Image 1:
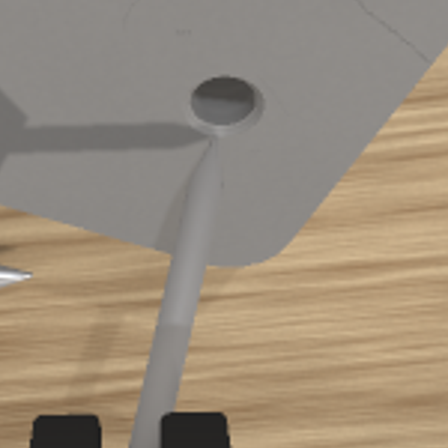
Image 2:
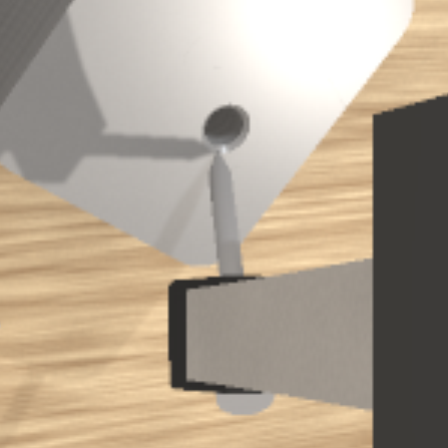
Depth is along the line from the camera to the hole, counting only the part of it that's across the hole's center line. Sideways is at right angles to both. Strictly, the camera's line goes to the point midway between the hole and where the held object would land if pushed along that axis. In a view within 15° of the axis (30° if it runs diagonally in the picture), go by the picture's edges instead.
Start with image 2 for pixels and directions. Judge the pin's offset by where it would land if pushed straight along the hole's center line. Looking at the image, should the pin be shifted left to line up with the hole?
No
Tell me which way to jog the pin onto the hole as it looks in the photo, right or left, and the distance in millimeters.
Right, 3.2 millimeters
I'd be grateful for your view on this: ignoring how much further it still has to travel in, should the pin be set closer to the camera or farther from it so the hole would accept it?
closer
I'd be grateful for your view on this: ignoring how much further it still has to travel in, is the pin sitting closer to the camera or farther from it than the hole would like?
farther
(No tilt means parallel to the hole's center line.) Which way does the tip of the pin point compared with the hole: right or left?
Right
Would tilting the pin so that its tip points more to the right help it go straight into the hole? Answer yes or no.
no
